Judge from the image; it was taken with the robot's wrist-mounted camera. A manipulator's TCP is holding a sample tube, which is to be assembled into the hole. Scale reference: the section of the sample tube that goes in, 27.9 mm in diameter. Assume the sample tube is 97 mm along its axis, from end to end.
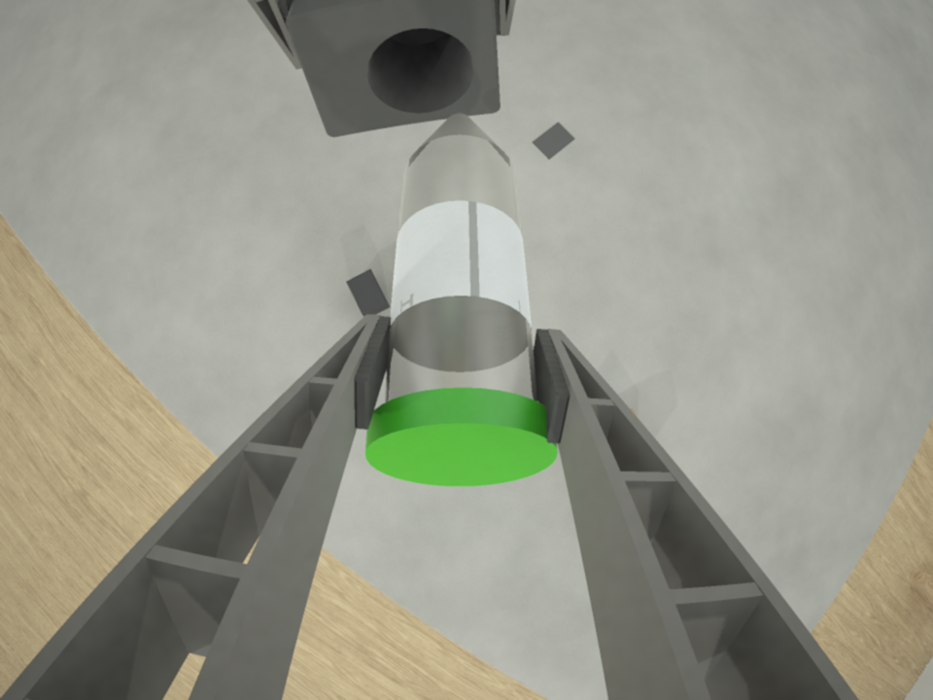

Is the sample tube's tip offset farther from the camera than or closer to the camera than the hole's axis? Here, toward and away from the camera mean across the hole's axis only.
Farther
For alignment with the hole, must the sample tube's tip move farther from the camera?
No
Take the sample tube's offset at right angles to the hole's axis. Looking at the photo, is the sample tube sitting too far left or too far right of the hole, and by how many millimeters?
Too far right, 9.5 mm
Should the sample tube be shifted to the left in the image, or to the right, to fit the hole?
It should be shifted to the left.
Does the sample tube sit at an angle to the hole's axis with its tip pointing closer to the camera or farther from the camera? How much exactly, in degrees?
Farther, 6°
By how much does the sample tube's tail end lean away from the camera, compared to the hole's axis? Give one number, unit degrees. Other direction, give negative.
-6
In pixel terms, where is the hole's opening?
(420, 72)
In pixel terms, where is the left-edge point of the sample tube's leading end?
(446, 123)
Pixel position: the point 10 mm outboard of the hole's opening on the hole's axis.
(422, 92)
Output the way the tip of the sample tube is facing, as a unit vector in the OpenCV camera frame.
[-0.01, -0.86, 0.52]
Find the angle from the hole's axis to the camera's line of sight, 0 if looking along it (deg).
34°
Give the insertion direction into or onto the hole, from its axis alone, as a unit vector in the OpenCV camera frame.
[-0.09, -0.90, 0.43]
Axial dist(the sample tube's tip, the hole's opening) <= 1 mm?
No
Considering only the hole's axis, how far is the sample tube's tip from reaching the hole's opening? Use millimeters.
16.3 mm
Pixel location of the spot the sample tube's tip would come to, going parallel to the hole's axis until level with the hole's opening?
(454, 90)
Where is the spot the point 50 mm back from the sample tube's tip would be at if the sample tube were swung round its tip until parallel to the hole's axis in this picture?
(478, 264)
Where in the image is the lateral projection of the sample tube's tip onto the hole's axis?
(423, 105)
